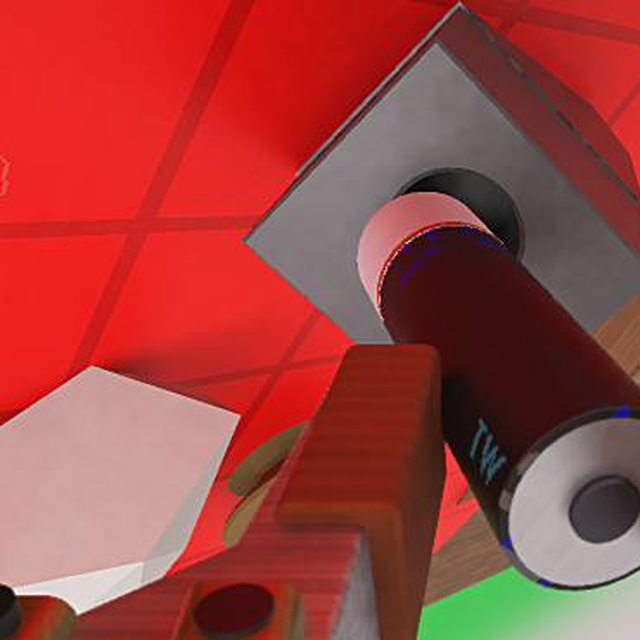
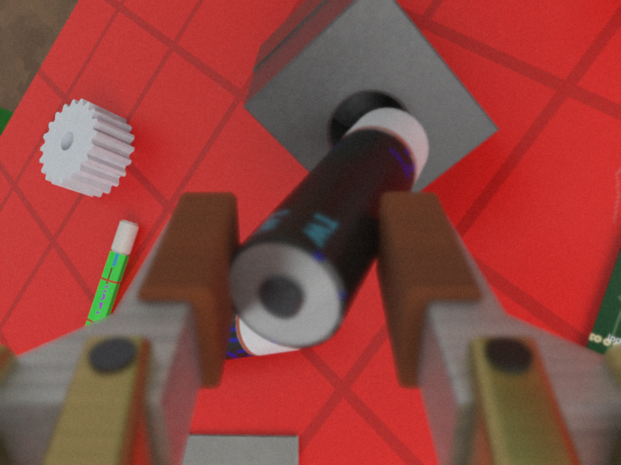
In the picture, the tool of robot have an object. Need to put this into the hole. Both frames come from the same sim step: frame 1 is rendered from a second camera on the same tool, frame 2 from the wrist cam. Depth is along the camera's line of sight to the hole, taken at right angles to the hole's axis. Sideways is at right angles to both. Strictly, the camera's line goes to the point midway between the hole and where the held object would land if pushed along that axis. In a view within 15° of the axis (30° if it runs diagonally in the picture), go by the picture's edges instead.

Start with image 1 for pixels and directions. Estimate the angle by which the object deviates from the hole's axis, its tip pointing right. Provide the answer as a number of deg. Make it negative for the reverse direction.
-19

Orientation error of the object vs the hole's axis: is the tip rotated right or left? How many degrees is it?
19° left

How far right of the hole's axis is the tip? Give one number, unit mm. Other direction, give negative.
-3.5

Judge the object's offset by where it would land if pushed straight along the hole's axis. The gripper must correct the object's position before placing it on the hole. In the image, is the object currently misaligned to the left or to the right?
To the left
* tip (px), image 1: [422, 255]
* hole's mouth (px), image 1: [454, 238]
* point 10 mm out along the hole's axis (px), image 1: [447, 261]
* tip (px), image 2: [388, 146]
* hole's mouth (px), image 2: [369, 132]
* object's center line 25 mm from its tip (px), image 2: [359, 187]
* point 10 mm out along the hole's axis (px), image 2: [373, 146]
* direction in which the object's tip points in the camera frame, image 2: [0.34, -0.44, 0.83]
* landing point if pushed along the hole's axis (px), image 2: [384, 134]
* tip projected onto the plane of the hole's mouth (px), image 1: [430, 235]

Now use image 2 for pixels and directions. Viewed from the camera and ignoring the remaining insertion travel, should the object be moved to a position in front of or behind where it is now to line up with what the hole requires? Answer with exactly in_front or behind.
in_front

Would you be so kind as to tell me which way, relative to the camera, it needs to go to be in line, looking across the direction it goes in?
Toward the camera
